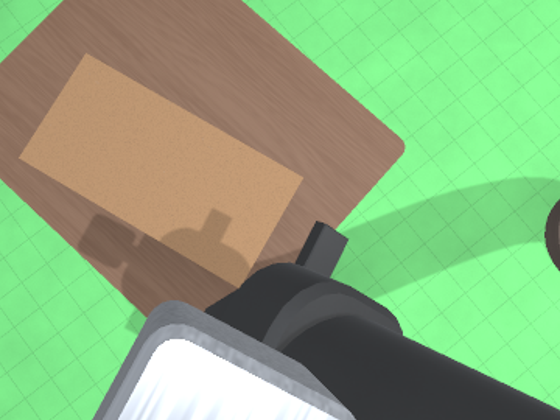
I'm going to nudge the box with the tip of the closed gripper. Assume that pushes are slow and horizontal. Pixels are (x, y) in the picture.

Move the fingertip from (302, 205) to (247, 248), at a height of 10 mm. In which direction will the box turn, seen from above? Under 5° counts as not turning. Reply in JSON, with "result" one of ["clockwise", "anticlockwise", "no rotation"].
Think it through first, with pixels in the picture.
In the picture, it goes mostly left.
The center of mass is at (167, 178). Projected to the push's height, it's at (171, 185).
The push's line passes below the center of mass.
Pushing left, below the center of mass, turns it clockwise.
Answer: {"result": "clockwise"}
